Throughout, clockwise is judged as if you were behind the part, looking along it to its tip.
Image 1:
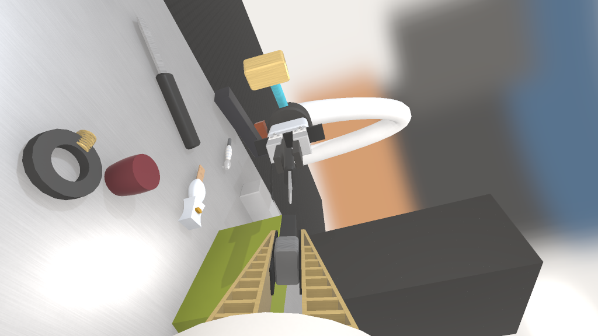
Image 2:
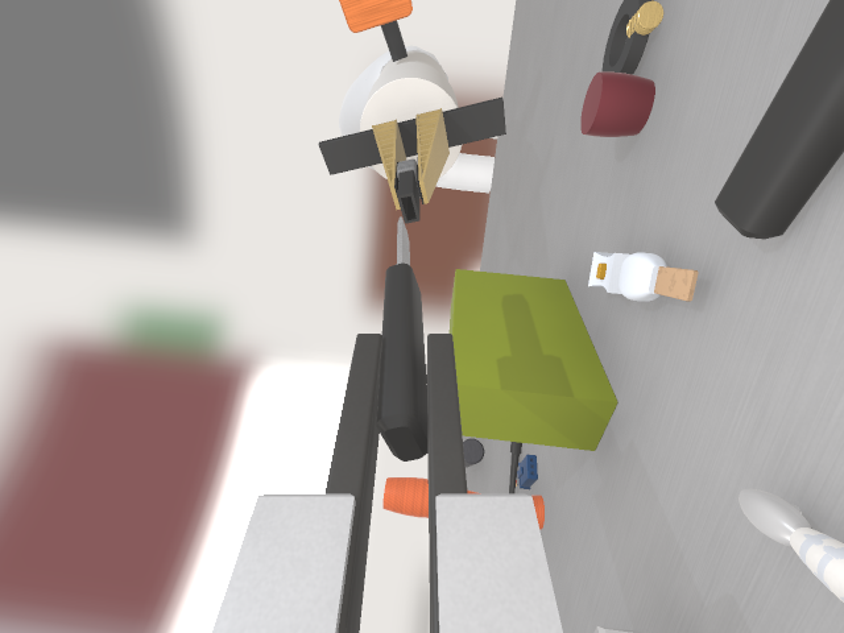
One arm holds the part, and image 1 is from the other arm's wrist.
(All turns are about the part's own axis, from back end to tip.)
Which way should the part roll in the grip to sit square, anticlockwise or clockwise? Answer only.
clockwise

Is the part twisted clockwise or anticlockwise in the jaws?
anticlockwise

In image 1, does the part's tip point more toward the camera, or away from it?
toward
